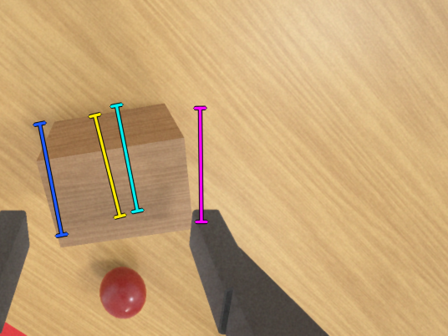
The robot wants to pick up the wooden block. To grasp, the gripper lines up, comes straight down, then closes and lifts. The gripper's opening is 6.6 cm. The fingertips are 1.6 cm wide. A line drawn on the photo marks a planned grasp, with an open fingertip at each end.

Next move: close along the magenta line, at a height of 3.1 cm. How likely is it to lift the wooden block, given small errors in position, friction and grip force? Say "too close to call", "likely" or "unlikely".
unlikely
